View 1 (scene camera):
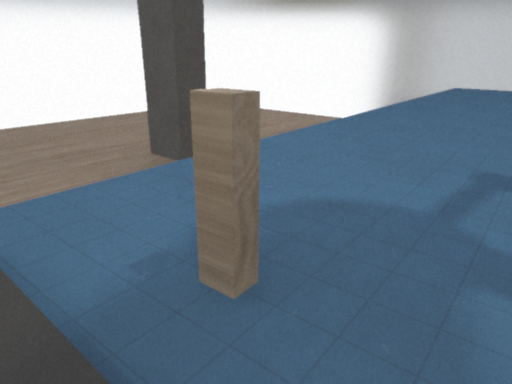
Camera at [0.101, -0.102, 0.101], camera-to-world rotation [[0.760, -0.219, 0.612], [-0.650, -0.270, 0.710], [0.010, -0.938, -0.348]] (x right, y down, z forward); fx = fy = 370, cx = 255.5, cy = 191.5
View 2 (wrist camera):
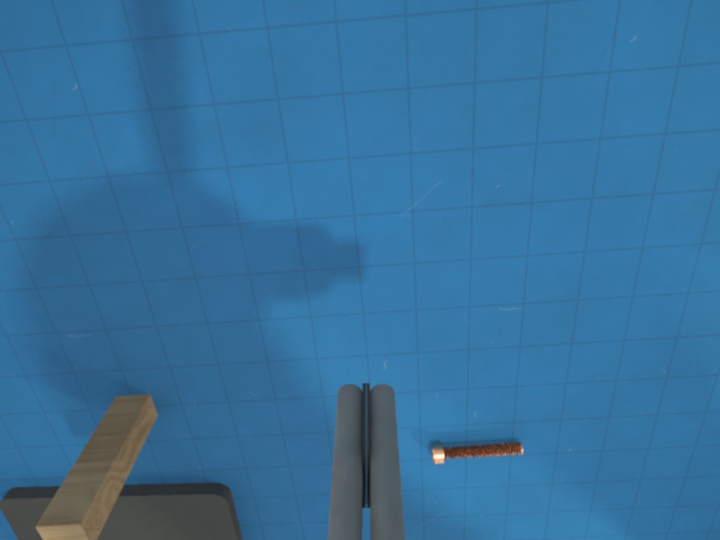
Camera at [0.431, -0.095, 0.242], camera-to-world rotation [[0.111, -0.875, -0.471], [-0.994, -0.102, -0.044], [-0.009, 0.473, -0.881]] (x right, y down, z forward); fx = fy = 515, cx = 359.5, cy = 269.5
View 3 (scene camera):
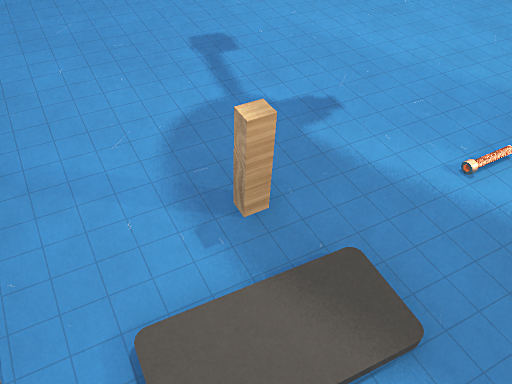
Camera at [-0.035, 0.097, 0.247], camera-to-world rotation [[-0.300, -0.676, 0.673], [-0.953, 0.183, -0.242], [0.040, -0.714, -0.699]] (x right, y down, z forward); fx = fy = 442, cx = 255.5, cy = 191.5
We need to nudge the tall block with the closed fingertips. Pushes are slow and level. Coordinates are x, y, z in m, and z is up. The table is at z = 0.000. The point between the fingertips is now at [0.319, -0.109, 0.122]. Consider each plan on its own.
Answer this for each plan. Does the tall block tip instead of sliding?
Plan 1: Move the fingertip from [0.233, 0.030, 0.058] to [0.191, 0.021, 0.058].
Yes
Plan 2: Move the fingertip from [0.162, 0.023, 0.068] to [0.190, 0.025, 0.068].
Yes
